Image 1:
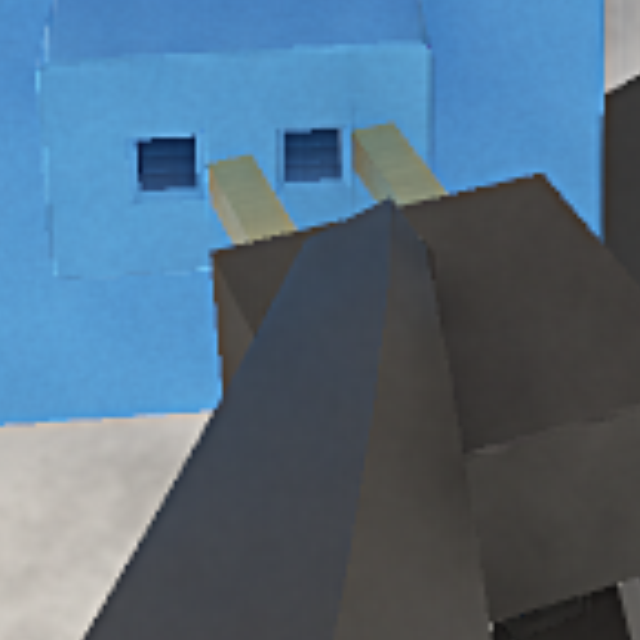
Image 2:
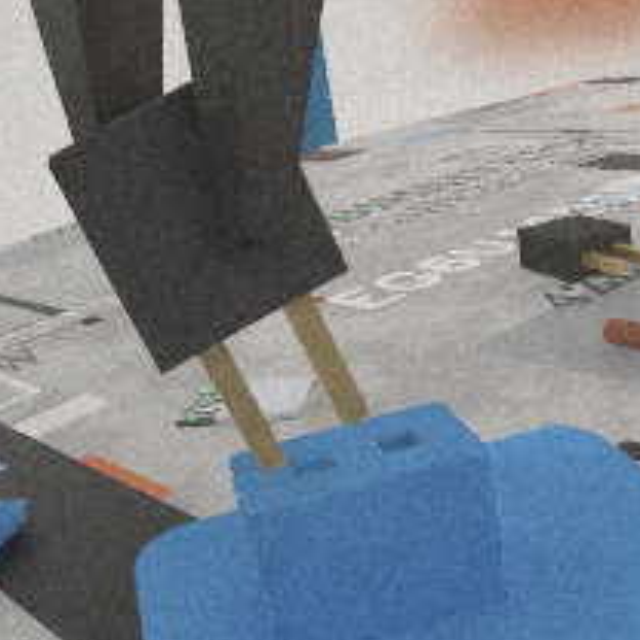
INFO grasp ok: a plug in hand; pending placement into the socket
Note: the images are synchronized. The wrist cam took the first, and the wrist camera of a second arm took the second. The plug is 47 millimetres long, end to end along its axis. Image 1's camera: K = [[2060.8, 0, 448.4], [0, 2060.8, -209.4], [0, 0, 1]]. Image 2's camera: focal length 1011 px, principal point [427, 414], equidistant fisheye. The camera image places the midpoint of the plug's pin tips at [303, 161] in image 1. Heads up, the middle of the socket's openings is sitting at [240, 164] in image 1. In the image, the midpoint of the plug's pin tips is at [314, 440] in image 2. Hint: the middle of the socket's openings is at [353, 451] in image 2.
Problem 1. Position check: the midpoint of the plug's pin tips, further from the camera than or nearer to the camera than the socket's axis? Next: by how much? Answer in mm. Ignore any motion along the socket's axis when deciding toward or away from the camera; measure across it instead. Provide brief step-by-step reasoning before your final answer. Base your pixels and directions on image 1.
Image 1: tip at [303, 161], socket at [240, 164]
Image 2: tip at [314, 440], socket at [353, 451]
Let g be the gap along the axis, d the offset away from image 1's camera, and s the offset to the right in image 1
s ≈ 5.1 mm
In image 1 it looks -0.1 mm out along the axis: 0.47 g + 0.88 d - 0.03 s = -0.1
In image 2 it looks 2.3 mm out along the axis: 0.91 g + 0.41 d - 0.08 s = 2.3
Solving: g = 3.9 mm, d = -2.0 mm
=> Nearer, 2.0 mm
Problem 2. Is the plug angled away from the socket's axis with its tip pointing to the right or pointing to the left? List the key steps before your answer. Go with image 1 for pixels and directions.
Tip at [303, 161]
30 mm back along its center line: [437, 370]
If it were straight, that would be at [317, 376]
The difference has a component of 120.6 px to the right
At about 14.94 px/mm, that's 120.6 / 14.94 = 8.1 mm
Its rear end leans asin(8.1 / 30) = 16° that way, so its tip points to the left
=> Left
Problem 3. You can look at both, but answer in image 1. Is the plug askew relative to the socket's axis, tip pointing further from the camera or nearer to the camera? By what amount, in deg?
Nearer, 2°
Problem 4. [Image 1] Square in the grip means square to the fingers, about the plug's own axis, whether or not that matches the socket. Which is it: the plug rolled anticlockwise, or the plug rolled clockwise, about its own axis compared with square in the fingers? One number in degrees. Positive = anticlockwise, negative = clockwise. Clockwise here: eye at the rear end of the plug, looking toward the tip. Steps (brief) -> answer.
Across its tip, its midline runs from [209, 183] to [394, 141]
Square in the fingers, that would run from [223, 220] to [381, 103]
So it's rolled about 28° clockwise
=> -28
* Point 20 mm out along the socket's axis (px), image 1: [241, 294]
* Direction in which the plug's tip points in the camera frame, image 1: [-0.36, -0.31, 0.88]
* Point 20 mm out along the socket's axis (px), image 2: [327, 307]
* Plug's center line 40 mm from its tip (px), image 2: [168, 158]
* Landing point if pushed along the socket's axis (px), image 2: [319, 467]
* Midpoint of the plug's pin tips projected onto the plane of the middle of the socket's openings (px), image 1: [301, 139]
